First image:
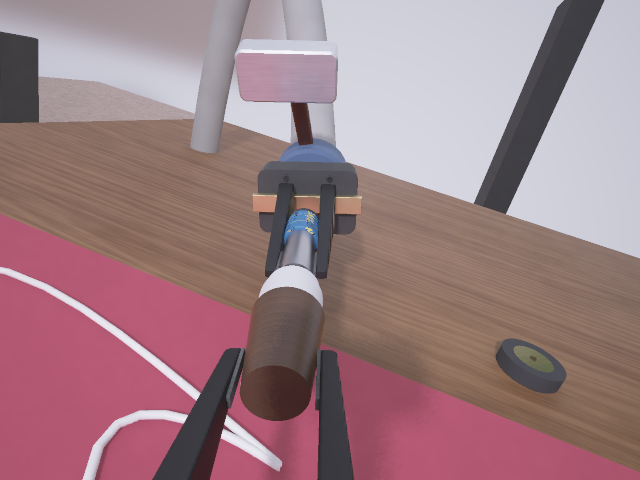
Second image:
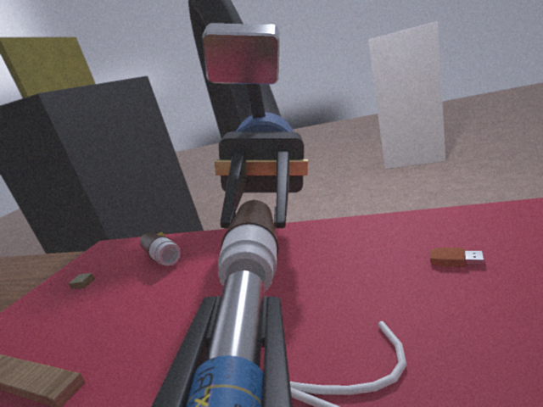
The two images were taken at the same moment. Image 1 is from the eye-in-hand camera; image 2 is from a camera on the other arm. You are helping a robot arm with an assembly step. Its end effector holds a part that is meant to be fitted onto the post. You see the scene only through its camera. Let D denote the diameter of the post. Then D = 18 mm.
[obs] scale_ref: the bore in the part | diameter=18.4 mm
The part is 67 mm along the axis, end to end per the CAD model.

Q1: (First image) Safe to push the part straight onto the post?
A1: Yes. It's lined up and straight, so push it straight on.
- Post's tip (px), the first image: (294, 279)
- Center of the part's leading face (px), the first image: (292, 289)
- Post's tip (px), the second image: (243, 288)
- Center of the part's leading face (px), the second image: (245, 275)
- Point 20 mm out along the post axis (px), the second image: (247, 263)
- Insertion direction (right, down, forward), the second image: [0.00, 0.38, -0.92]
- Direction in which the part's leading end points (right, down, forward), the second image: [0.00, 0.38, -0.92]
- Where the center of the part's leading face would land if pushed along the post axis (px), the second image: (243, 288)
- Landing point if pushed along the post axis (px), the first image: (294, 279)
